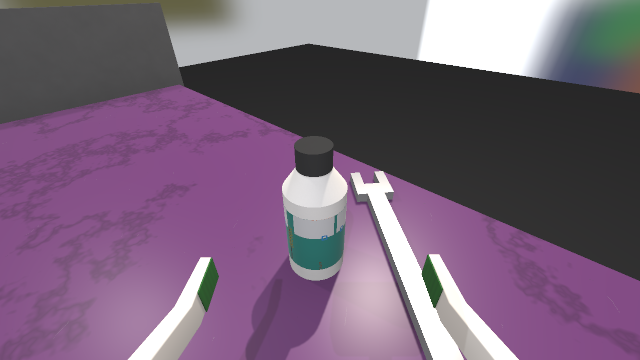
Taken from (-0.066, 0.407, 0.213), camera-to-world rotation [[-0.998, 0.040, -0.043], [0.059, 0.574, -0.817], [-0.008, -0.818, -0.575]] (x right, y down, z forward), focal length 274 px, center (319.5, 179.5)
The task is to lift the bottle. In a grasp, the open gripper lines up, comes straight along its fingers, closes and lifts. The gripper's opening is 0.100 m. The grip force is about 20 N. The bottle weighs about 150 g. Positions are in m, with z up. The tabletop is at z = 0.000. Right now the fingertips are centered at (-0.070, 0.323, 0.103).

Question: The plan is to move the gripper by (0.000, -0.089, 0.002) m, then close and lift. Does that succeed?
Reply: Yes
